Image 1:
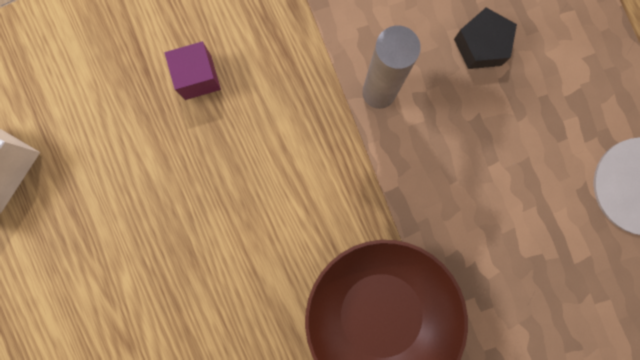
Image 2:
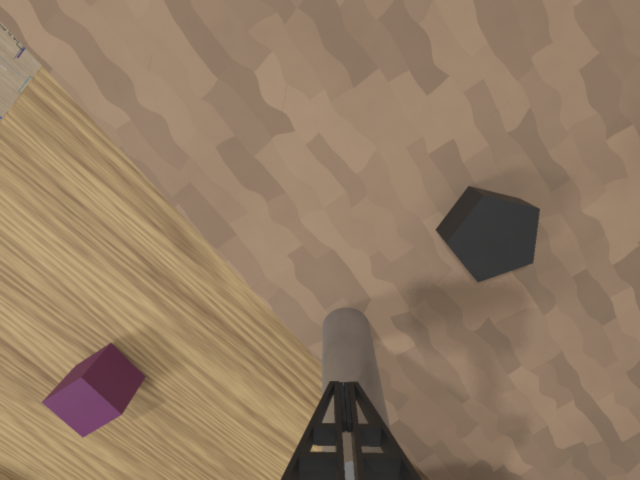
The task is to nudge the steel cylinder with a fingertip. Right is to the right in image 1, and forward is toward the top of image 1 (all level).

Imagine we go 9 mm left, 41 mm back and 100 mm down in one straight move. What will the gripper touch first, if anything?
The steel cylinder
